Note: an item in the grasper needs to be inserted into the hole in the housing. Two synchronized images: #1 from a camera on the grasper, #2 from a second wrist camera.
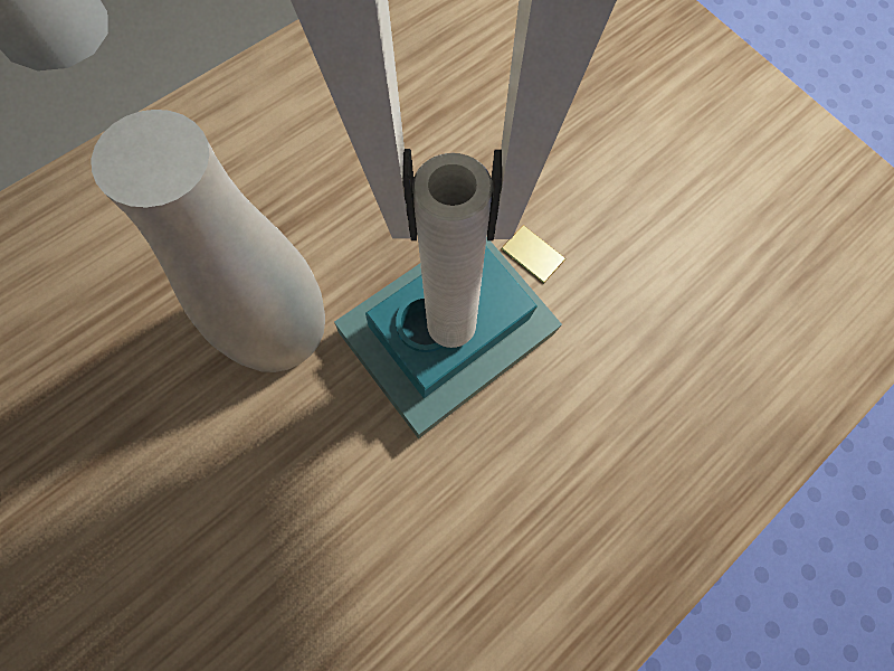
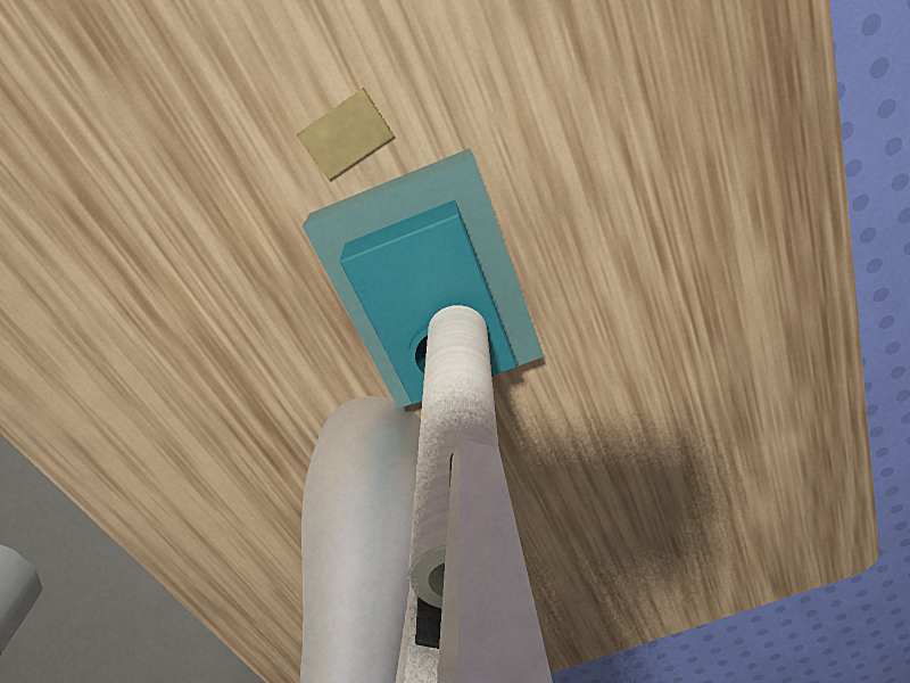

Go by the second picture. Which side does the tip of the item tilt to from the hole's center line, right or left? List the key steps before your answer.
Tip at [457, 331]
50 mm back along its center line: [458, 423]
If it were straight, that would be at [470, 415]
The difference has a component of 13.2 px left
At about 3.67 px/mm, that's 13.2 / 3.67 = 3.6 mm
Its back end leans asin(3.6 / 50) = 4° that way, so its tip points right
Answer: right

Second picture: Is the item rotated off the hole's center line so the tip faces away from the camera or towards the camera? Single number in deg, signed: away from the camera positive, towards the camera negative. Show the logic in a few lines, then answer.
If it were straight, the item would be seen about 27° from end-on
It's seen about 30° from end-on
Its back end leans 30 - 27 = 3° away from the camera, so its tip points towards the camera
Answer: -3

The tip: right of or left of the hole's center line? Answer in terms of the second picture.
right

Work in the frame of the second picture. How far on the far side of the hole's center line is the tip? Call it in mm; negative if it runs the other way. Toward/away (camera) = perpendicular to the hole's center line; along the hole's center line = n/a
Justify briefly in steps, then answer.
The second picture: tip at [457, 331], hole at [444, 355]
The first picture: tip at [451, 324], hole at [425, 321]
Let g be the gap along the axis, d the offset away from the second picture's camera, and s the offset to the right in the second picture
s ≈ 5.8 mm
In the second picture it looks -7.9 mm out along the axis: 0.49 g + 0.87 d - 0.03 s = -7.9
In the first picture it looks -0.5 mm out along the axis: 0.32 g - 0.43 d - 0.84 s = -0.5
Solving: g = 1.0 mm, d = -9.4 mm
Answer: -9.4
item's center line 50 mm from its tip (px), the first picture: [452, 271]
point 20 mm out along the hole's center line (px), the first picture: [426, 304]
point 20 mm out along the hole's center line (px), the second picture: [447, 385]
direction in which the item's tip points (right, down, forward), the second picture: [0.00, -0.52, 0.86]
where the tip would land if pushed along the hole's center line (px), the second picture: [457, 330]
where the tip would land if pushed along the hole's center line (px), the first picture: [451, 325]
